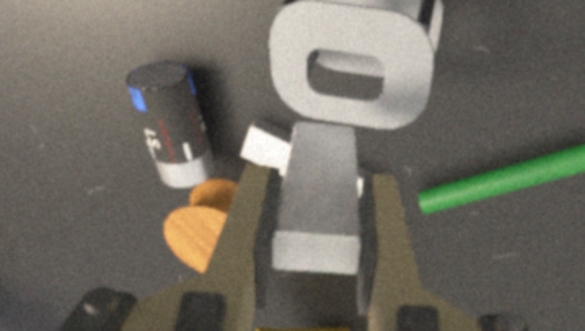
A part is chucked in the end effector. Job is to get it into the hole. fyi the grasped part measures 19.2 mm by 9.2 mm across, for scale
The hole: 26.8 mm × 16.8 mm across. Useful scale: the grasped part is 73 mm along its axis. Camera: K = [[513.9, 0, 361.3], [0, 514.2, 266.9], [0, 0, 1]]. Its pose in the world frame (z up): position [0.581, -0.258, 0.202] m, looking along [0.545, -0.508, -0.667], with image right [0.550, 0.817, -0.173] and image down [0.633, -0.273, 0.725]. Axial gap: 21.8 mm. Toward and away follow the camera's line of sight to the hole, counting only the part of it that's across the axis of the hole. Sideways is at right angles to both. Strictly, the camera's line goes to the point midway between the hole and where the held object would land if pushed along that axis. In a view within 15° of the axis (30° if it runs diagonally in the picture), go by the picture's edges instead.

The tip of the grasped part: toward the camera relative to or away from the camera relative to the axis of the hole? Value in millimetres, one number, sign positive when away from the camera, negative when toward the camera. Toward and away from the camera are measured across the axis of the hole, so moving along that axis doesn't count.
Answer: 11
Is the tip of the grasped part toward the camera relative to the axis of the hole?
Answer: No
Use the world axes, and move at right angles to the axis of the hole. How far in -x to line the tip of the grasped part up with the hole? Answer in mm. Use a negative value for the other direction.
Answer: 7
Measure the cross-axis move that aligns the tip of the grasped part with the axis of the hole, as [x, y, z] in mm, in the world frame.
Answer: [-7.0, 8.2, 0.0]
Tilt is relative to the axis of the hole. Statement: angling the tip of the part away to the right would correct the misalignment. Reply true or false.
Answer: true
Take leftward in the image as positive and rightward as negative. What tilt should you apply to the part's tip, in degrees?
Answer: -6°
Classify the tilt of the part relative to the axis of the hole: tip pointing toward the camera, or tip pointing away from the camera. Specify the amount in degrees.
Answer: Away, 18 deg
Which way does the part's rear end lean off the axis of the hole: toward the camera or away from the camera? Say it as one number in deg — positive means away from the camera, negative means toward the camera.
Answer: -18
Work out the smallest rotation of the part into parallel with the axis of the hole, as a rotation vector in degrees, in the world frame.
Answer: [18, 5, 0]
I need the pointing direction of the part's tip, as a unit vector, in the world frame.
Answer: [0.09, -0.31, -0.95]
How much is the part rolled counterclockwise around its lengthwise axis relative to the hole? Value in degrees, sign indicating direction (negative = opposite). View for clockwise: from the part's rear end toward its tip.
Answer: -1
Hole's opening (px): (345, 76)
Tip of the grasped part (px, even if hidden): (324, 137)
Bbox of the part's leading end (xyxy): [296, 123, 352, 151]
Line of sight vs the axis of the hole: 29 deg
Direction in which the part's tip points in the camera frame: [-0.04, -0.55, 0.84]
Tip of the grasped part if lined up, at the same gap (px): (331, 109)
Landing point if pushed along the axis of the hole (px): (337, 103)
